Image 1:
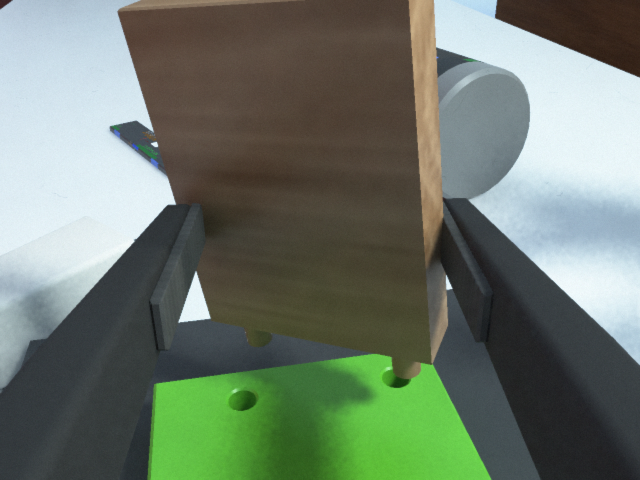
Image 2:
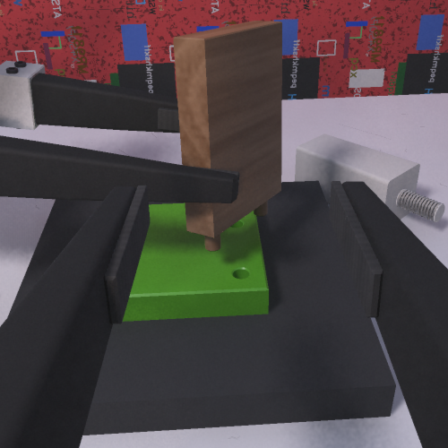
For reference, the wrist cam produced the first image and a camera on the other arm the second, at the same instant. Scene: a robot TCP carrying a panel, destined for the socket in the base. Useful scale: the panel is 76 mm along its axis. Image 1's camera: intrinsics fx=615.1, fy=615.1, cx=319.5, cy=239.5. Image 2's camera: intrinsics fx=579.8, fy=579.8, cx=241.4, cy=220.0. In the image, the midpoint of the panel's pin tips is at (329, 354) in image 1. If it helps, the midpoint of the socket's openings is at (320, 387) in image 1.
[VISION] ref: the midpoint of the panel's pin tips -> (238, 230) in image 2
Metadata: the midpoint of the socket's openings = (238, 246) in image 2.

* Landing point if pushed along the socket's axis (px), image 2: (238, 249)
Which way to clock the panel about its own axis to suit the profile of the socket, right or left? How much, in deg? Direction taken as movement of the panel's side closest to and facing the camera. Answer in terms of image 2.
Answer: 35 degrees right
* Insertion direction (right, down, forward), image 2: [0.01, 0.85, 0.53]
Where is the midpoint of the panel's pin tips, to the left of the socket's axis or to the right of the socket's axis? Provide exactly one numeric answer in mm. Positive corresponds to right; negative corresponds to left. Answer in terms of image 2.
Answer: 0
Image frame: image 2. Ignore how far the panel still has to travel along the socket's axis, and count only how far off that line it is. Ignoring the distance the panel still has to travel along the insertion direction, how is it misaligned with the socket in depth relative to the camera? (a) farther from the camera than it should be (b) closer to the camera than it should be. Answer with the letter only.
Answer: b
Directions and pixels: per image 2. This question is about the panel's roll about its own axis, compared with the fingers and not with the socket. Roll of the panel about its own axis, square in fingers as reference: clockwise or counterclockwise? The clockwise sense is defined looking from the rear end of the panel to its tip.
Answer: Clockwise
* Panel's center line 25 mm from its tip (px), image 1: (312, 261)
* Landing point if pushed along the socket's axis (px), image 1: (330, 386)
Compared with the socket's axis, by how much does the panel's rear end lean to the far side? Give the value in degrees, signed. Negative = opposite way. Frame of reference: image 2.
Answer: 7
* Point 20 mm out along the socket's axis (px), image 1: (318, 317)
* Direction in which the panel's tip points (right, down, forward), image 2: [0.02, 0.91, 0.42]
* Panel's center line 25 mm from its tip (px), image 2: (236, 170)
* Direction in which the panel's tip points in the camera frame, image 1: [0.14, 0.84, 0.52]
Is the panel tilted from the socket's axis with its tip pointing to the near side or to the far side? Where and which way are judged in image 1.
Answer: Far side
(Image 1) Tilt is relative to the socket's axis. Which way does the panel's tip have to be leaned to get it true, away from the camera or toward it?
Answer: Toward
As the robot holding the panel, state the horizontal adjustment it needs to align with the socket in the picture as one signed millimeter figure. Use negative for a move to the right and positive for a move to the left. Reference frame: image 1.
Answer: +2 mm
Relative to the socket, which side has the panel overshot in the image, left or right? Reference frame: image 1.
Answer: Right
